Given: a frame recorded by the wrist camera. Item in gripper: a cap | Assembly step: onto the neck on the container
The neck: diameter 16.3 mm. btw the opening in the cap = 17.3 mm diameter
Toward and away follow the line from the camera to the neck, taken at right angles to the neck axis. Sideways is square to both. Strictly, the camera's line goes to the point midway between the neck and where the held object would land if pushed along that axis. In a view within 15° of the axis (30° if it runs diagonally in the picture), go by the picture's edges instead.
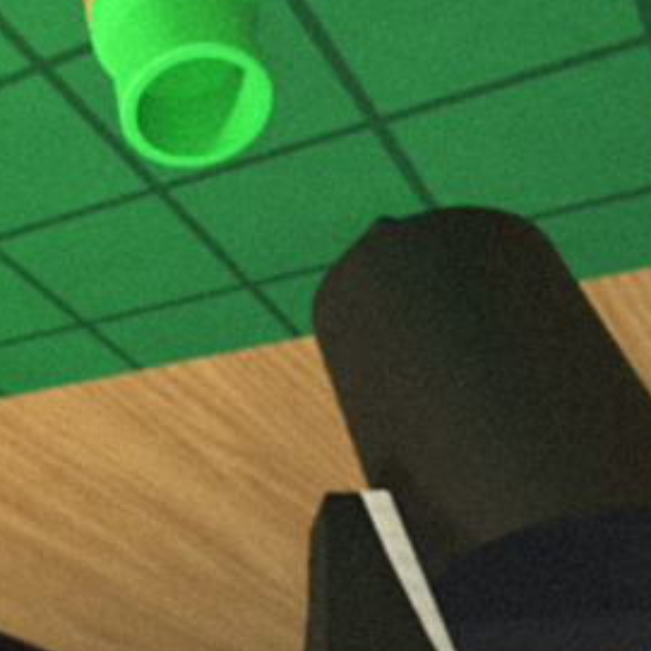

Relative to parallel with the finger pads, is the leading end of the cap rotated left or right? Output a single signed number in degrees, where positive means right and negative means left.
2

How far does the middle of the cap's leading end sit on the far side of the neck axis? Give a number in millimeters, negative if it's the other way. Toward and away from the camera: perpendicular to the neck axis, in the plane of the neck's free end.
10

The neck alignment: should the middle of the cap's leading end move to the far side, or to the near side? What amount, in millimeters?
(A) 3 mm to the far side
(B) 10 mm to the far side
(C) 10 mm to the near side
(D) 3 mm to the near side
C

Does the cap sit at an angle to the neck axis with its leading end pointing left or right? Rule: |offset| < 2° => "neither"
neither

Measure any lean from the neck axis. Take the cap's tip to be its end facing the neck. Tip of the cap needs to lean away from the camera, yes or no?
No

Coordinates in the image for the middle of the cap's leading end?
(431, 296)

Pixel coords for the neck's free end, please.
(197, 109)

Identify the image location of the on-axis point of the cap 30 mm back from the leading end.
(569, 579)

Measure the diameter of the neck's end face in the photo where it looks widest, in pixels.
155 px

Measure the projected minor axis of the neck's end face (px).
119 px

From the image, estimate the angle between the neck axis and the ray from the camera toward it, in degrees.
37°

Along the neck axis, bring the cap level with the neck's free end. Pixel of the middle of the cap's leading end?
(356, 126)
